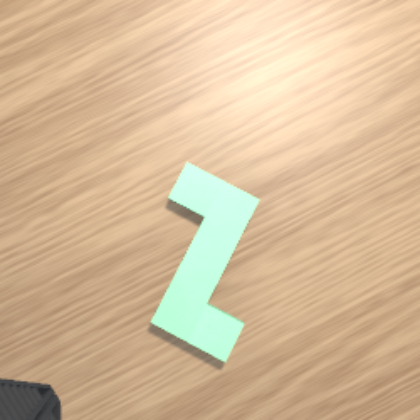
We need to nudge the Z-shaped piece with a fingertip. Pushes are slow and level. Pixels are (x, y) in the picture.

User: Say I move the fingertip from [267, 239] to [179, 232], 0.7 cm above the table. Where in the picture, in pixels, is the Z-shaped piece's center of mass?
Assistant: [205, 259]

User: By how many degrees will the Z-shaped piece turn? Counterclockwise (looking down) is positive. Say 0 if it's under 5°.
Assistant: 41
